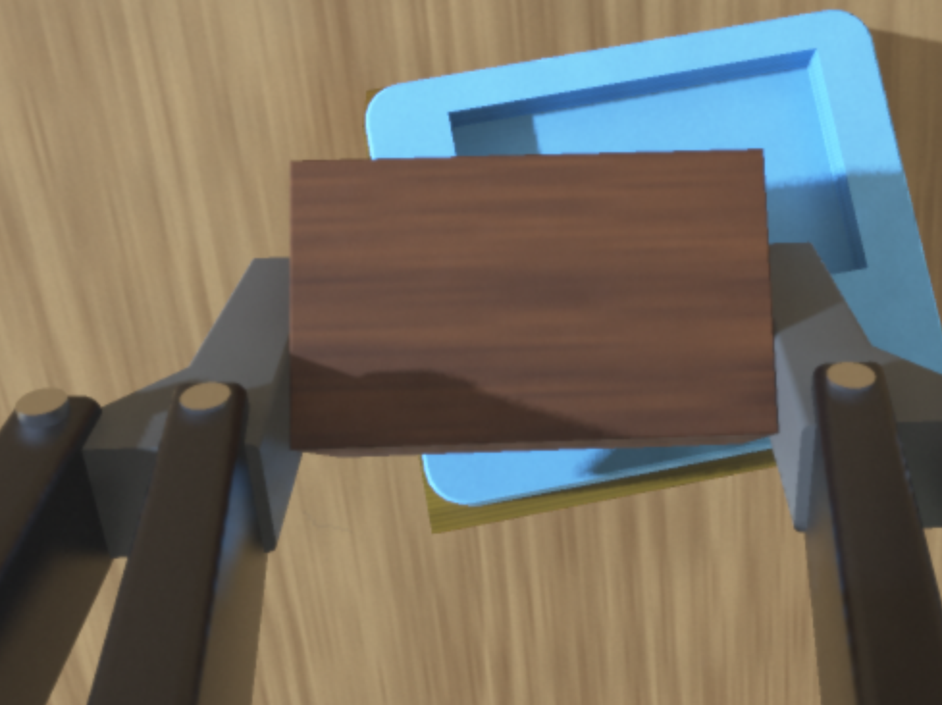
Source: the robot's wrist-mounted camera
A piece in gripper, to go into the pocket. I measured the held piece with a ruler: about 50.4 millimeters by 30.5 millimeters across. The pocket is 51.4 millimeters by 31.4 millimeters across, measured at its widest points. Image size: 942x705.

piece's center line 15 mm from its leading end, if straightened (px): (537, 312)
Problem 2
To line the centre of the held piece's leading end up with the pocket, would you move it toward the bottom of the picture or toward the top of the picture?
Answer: up
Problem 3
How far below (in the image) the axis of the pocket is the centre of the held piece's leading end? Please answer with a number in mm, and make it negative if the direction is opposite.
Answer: +19.9
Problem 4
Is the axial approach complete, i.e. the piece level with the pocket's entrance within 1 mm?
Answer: no
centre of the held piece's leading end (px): (538, 331)
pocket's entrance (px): (657, 189)
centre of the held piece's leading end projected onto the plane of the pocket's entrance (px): (539, 335)
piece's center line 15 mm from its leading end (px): (535, 315)
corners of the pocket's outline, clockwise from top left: (447, 112), (816, 48), (868, 268), (489, 339)
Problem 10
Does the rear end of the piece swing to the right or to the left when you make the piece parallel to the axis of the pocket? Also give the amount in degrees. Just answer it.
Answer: 0.6 degrees right
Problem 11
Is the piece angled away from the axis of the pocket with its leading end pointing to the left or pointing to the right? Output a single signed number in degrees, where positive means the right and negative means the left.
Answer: +0.6
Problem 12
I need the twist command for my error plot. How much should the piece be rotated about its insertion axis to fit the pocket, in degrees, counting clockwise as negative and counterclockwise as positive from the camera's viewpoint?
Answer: 9.1°
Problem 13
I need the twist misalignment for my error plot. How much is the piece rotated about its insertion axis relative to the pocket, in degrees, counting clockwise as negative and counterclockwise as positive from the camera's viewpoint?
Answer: -9.1°
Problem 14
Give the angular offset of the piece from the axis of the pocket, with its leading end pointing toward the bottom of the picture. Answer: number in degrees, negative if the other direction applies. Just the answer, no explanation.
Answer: -1.3
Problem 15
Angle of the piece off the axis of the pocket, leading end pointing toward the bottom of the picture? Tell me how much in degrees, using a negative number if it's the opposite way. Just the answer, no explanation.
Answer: -1.3
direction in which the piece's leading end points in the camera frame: [-0.03, 0.15, 0.99]
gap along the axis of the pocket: 4.3 mm
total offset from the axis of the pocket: 25.3 mm
